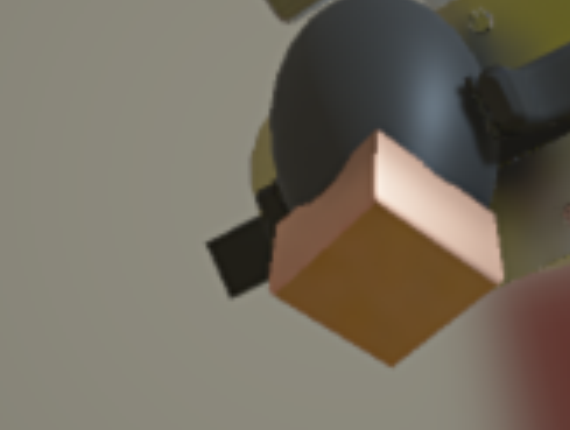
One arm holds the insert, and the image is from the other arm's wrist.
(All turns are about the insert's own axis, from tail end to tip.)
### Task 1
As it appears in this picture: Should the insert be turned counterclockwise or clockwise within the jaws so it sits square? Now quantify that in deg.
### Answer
clockwise, 17°
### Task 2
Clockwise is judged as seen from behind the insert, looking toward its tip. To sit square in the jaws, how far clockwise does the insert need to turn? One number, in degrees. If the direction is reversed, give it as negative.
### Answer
-17
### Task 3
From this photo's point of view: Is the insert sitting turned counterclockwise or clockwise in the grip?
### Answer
counterclockwise
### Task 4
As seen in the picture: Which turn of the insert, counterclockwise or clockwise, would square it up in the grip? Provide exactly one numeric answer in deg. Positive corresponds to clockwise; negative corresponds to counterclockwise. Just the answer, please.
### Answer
17
